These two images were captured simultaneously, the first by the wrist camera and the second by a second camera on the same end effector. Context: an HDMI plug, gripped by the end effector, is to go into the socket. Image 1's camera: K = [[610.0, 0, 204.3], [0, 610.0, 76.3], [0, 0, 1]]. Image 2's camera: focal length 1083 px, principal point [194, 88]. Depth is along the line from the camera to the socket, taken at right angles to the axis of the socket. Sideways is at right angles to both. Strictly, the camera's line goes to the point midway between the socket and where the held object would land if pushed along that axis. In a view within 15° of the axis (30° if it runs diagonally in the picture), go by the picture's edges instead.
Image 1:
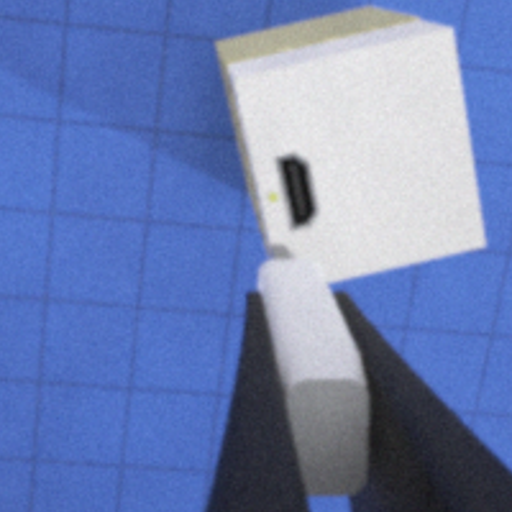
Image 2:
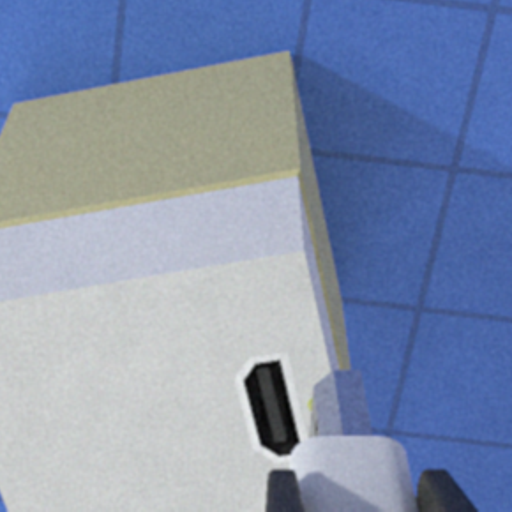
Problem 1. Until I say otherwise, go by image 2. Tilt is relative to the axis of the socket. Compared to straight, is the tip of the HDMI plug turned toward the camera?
Yes

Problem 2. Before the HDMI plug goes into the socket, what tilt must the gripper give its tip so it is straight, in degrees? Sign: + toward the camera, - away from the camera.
-5°

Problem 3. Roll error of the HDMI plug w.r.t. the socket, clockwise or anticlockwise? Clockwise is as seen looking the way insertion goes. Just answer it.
clockwise

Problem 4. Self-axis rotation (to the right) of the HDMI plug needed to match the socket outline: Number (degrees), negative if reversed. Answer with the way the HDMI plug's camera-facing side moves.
-13

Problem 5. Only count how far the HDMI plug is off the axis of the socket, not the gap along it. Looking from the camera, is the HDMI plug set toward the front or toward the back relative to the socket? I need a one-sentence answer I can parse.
It is set toward the front.

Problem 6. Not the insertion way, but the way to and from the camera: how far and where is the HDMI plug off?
11.0 mm too close to the camera

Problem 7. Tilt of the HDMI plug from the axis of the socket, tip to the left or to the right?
left

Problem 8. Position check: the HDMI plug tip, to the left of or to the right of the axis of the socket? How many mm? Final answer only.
6.5 mm right

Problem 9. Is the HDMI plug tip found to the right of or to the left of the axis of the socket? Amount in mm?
6.5 mm right
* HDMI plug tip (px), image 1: [282, 281]
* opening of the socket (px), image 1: [298, 191]
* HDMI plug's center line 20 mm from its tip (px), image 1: [299, 340]
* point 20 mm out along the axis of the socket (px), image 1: [321, 234]
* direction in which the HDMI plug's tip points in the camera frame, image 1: [0.00, -0.11, 0.99]
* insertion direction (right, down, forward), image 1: [-0.04, -0.18, 0.98]
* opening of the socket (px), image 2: [271, 410]
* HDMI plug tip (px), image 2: [332, 419]
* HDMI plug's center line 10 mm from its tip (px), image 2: [344, 502]
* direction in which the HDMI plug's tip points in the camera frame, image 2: [0.00, -0.49, 0.87]
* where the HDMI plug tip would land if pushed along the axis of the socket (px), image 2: [323, 331]
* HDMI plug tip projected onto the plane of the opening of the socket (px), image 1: [270, 245]
